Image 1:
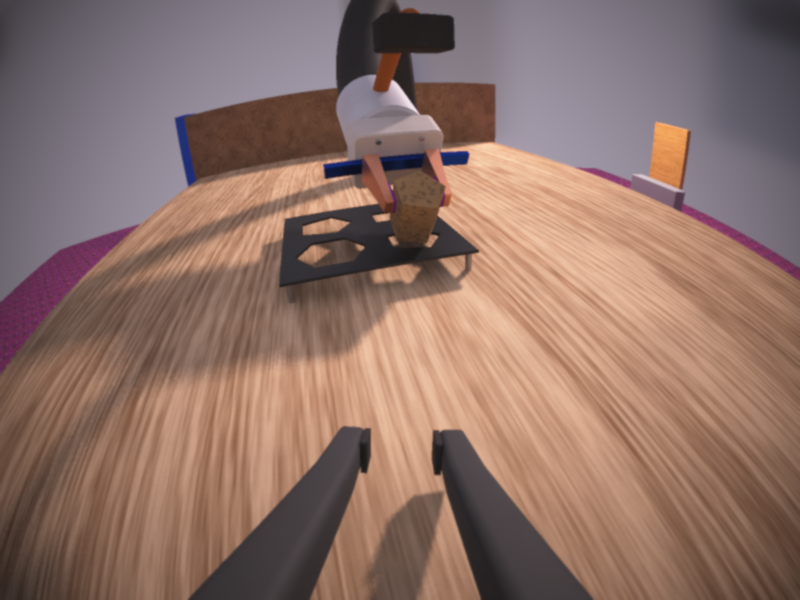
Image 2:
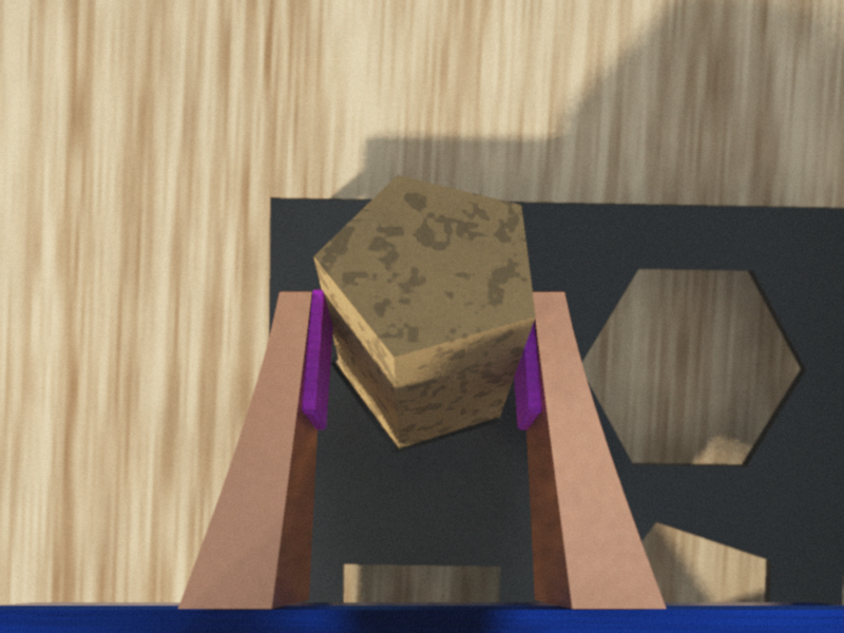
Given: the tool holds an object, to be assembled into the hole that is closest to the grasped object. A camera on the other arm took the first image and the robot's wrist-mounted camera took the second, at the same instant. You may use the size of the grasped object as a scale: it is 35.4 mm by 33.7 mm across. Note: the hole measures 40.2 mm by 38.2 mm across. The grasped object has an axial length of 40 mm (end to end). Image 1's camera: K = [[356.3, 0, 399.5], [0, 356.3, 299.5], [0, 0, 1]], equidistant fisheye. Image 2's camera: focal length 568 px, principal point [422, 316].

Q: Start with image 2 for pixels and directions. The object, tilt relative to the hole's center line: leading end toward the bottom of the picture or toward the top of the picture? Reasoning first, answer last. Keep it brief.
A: Leading end at [426, 368]
30 mm back along its center line: [430, 292]
If it were straight, that would be at [429, 390]
The difference has a component of 96.4 px toward the top of the picture
At about 5.93 px/mm, that's 96.4 / 5.93 = 16.3 mm
Its rear end leans asin(16.3 / 30) = 33° that way, so its leading end points toward the bottom of the picture
=> down
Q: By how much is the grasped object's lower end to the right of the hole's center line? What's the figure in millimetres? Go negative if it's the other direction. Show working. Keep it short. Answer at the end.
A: Leading end at [426, 368], hole at [425, 364]
Gap along the axis ≈ 9.7 mm
Pushed straight in, it lands at [426, 363]
Its miss has a component of 0.9 px right
Scale that way ≈ 4.27 px/mm
Offset = 0.9 / 4.27 = 0.2 mm
=> 0.2
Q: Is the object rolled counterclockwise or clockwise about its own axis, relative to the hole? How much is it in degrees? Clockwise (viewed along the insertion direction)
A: counterclockwise, 1 degree
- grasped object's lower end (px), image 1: [412, 225]
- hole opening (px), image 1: [413, 237]
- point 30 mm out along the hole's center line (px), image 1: [411, 200]
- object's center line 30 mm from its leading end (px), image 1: [417, 199]
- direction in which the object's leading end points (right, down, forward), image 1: [-0.10, 0.44, 0.89]
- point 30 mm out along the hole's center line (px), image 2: [427, 382]
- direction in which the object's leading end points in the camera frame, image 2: [-0.01, 0.52, 0.85]
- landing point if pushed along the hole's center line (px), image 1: [412, 237]
